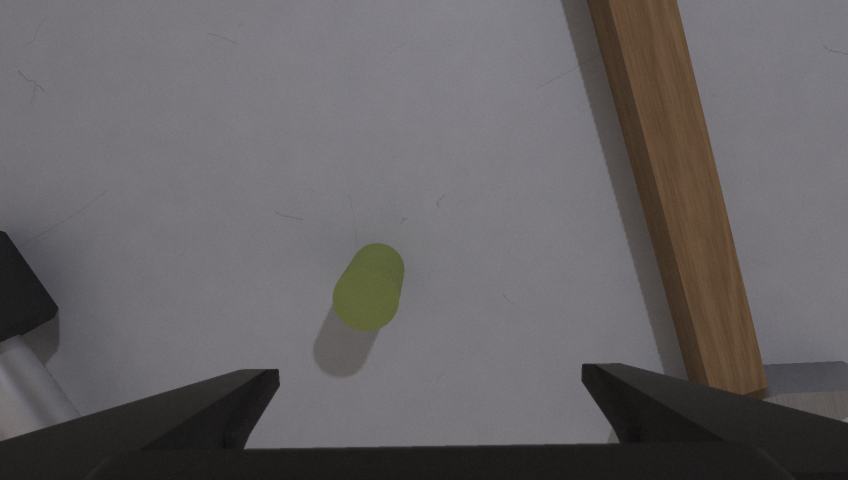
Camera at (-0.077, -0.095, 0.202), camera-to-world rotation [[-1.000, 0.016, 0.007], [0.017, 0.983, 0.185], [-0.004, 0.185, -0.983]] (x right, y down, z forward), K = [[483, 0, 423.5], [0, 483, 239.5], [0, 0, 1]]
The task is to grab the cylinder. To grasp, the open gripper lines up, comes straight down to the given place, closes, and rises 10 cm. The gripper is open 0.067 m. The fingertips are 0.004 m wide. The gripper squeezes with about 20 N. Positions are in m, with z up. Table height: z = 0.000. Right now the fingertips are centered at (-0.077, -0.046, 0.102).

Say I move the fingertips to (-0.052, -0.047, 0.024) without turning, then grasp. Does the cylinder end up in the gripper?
Yes.

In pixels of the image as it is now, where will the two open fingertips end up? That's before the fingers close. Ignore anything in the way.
(275, 279) and (451, 276)
